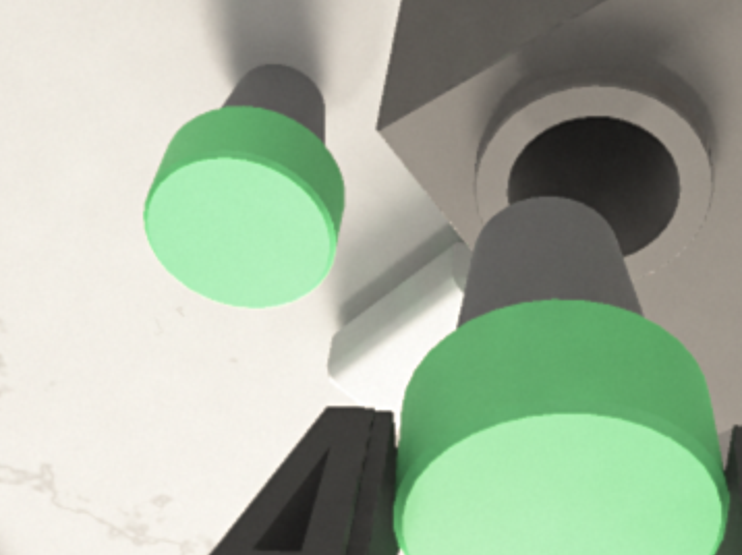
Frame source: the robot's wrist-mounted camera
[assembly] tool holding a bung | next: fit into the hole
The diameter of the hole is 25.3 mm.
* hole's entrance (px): (593, 192)
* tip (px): (545, 258)
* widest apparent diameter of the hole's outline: 173 px
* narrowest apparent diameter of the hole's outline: 146 px
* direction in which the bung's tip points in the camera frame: [-0.02, -0.69, 0.72]
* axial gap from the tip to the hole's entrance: 23 mm
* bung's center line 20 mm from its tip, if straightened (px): (545, 359)
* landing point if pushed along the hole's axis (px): (546, 161)
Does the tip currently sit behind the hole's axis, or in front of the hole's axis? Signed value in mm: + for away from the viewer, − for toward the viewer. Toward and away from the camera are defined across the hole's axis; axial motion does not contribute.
-6
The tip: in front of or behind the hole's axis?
in front
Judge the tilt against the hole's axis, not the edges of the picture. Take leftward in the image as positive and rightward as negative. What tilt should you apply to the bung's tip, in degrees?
-2°
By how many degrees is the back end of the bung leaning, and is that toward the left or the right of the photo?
2°, toward the right.
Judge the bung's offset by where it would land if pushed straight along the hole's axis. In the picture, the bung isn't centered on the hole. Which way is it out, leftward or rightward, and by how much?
Leftward, 7 mm
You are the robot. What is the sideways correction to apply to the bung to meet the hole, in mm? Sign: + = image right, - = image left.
+7 mm
